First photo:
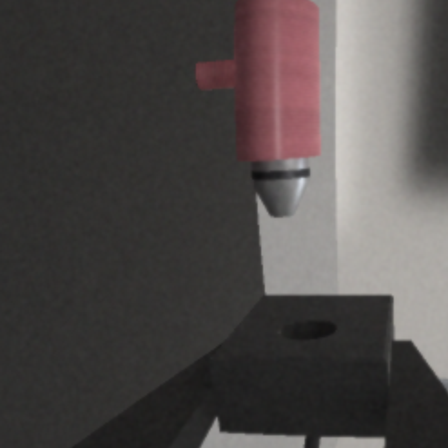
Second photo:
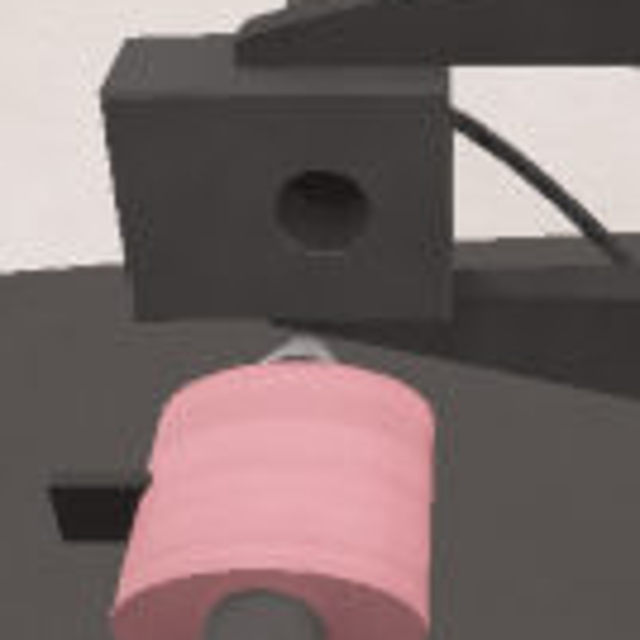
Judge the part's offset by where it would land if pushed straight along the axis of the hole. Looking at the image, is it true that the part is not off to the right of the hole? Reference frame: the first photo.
Yes
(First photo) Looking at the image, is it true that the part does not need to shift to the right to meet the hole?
No
